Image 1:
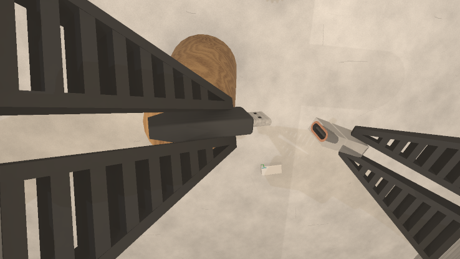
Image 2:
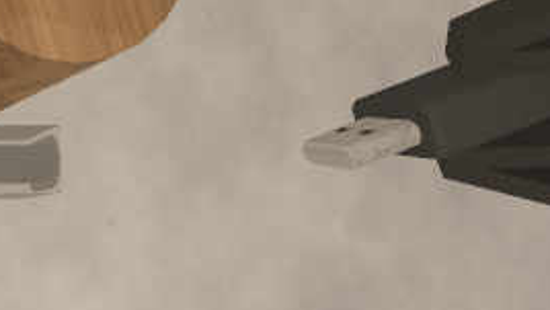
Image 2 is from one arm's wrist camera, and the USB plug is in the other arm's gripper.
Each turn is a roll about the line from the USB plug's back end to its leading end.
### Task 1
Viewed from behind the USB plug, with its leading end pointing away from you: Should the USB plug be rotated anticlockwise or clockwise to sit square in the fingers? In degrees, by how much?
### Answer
anticlockwise, 26°

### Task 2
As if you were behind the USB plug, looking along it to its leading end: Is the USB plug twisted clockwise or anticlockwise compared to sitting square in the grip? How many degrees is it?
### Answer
clockwise, 26°

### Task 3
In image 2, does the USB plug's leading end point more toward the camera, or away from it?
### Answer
toward
